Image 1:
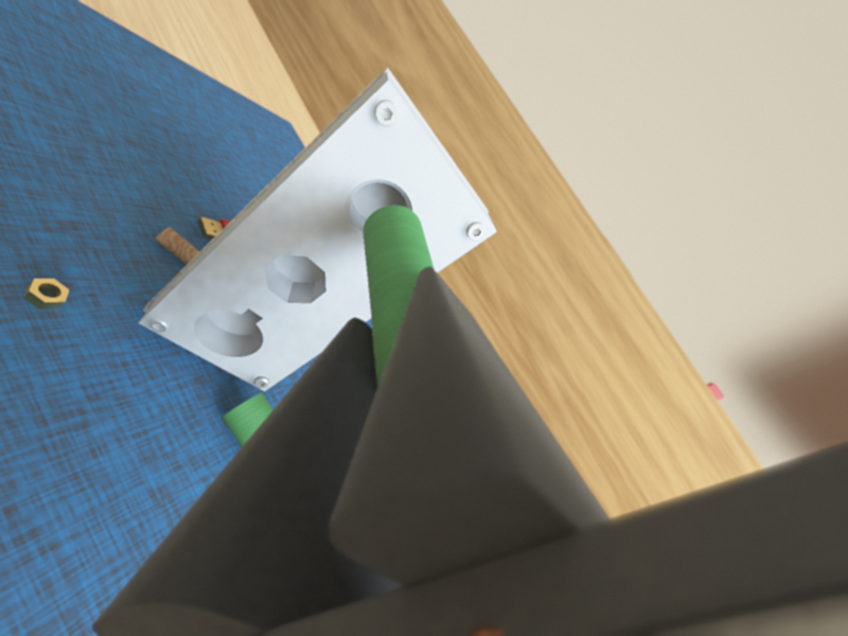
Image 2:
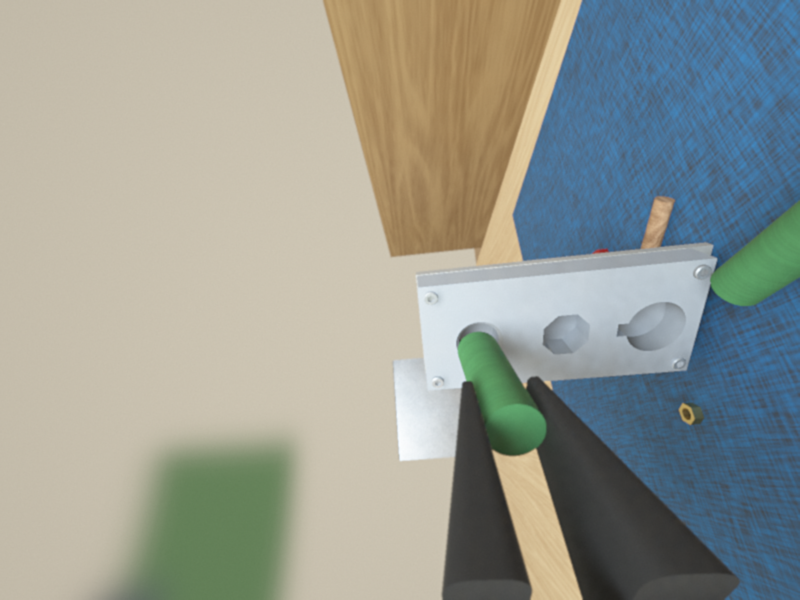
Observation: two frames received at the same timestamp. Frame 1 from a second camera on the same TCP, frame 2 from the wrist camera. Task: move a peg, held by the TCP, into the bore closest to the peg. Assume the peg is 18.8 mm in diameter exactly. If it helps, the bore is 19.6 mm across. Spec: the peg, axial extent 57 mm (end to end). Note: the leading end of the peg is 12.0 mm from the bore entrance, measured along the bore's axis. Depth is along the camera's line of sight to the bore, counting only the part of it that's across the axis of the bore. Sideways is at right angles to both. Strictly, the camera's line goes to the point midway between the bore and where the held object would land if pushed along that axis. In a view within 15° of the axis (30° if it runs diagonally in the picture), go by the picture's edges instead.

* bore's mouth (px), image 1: [378, 213]
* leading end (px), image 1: [392, 232]
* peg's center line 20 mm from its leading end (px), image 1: [400, 273]
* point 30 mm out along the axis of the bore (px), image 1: [379, 261]
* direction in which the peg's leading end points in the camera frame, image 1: [-0.15, -0.73, 0.67]
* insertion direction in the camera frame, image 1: [-0.08, -0.66, 0.75]
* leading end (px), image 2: [478, 350]
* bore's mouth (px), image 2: [479, 342]
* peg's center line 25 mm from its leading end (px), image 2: [490, 377]
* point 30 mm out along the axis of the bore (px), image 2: [493, 380]
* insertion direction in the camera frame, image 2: [0.03, -0.42, 0.91]
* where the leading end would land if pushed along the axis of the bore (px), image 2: [473, 337]
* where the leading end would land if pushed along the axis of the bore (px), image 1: [391, 215]
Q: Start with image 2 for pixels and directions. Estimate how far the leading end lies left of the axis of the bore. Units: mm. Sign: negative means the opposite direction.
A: 1.9
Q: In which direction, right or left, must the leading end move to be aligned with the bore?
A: right
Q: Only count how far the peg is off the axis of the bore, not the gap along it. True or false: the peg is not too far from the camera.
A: True
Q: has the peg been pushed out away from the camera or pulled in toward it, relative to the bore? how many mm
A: pulled in toward the camera, 3.9 mm
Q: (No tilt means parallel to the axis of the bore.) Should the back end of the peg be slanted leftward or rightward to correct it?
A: It should be slanted leftward.
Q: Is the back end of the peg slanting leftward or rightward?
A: It slants rightward.
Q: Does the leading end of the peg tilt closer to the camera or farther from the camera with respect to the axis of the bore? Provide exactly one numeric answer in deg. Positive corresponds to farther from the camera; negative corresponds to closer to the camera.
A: 7
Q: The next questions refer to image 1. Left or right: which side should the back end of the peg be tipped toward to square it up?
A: Left
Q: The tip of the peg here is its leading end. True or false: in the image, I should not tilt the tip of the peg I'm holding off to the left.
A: True
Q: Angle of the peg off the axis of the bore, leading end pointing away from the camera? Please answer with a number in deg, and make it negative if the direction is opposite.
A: -6
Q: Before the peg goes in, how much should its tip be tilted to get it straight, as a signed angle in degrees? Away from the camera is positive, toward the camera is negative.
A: +6°
